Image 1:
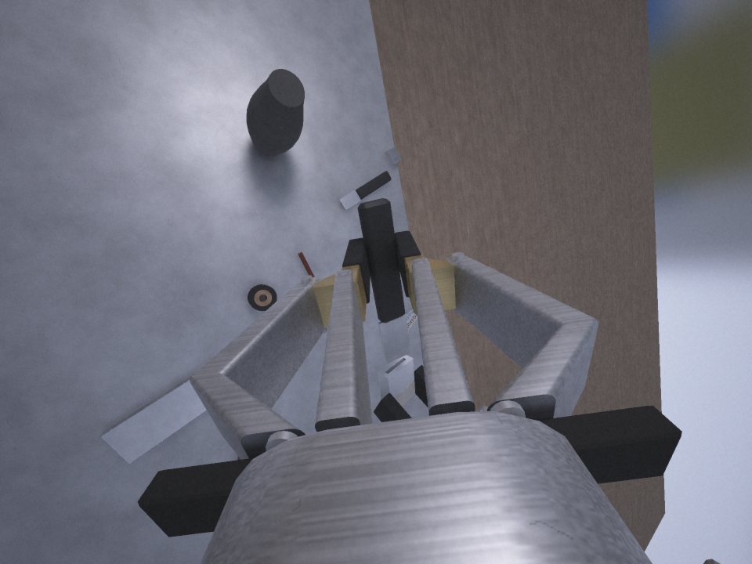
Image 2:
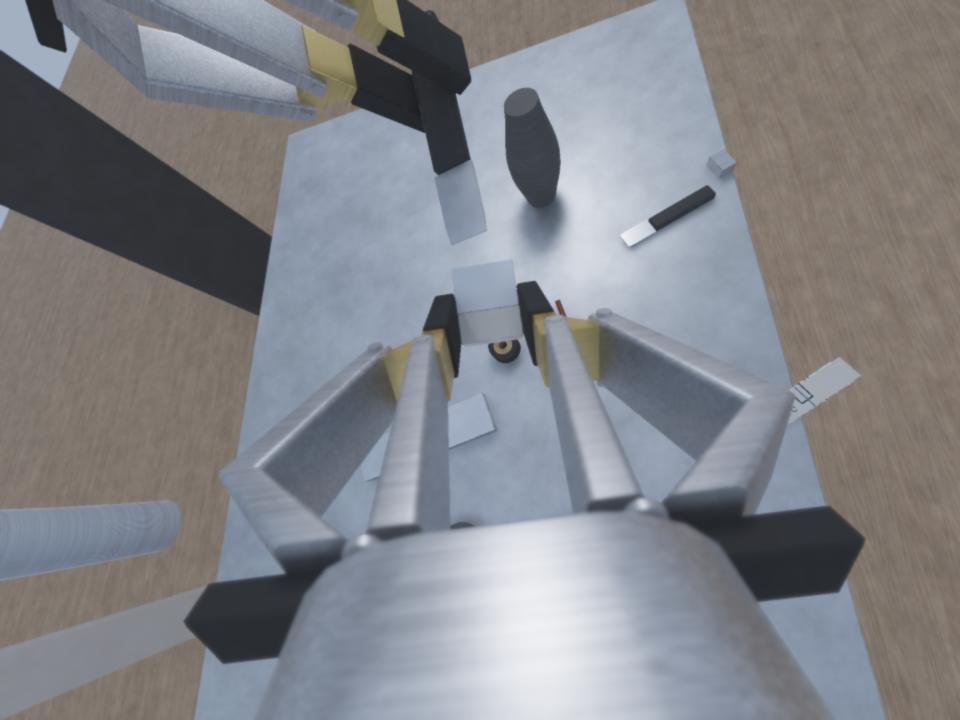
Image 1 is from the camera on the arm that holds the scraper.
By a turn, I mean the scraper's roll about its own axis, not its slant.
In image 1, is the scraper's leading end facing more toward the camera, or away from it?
Away

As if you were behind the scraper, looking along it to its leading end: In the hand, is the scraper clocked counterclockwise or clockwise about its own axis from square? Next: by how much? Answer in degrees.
Counterclockwise, 25 degrees

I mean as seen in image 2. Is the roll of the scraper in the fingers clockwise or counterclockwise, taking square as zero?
Clockwise

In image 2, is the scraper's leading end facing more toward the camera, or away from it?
Toward

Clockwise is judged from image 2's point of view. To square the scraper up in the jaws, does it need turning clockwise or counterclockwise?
Counterclockwise
